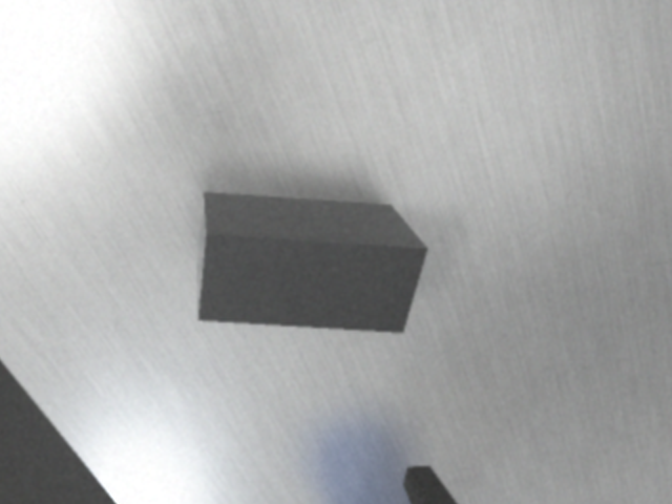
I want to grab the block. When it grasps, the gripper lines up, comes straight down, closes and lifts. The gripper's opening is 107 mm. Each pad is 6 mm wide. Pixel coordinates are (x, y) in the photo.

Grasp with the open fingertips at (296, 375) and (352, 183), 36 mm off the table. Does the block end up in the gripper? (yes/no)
yes
